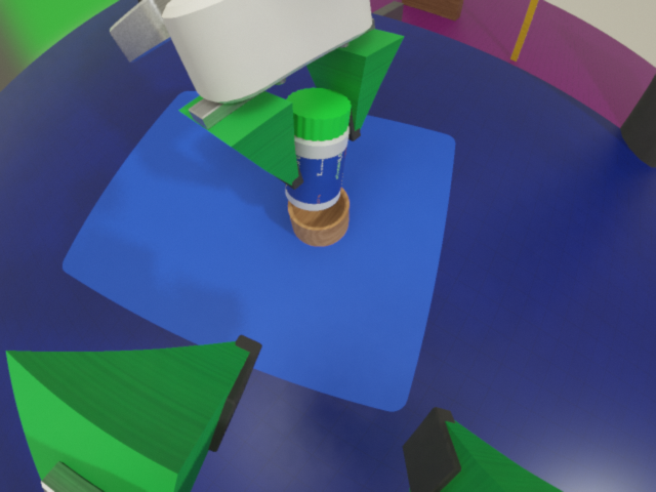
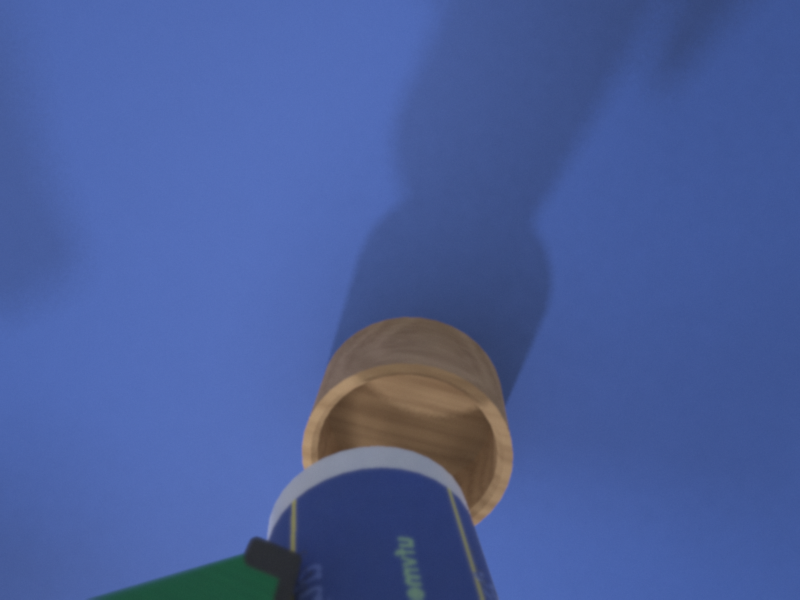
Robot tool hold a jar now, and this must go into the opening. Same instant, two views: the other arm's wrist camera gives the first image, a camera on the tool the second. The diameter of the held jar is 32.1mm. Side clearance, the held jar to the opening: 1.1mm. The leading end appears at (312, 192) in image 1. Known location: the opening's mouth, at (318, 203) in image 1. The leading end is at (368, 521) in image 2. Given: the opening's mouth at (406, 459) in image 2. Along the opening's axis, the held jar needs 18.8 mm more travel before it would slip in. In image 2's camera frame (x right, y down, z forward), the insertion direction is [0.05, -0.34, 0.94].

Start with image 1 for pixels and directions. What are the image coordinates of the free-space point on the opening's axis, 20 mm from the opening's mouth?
(316, 184)

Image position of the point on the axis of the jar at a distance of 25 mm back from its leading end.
(314, 159)

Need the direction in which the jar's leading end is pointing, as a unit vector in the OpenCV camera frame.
[-0.09, 0.59, 0.80]

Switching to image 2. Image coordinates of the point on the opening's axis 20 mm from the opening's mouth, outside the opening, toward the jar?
(401, 529)

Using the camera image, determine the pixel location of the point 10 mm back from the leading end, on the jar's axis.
(374, 568)

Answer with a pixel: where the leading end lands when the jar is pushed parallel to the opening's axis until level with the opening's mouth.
(378, 457)

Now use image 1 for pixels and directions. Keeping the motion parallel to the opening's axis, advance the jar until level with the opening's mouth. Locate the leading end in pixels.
(314, 209)

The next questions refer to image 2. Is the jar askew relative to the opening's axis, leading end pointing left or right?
Left

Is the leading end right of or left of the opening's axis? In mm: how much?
5.4 mm left

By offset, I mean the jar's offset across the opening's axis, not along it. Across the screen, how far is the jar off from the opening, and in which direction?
5.4 mm to the left

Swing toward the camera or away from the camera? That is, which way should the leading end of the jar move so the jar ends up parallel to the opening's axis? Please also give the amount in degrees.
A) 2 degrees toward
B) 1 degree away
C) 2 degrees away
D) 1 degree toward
C

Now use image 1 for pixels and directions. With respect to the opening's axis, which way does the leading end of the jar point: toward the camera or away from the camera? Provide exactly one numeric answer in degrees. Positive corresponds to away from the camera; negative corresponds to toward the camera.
-8

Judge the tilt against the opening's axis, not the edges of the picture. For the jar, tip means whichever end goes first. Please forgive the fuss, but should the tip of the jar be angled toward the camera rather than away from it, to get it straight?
No
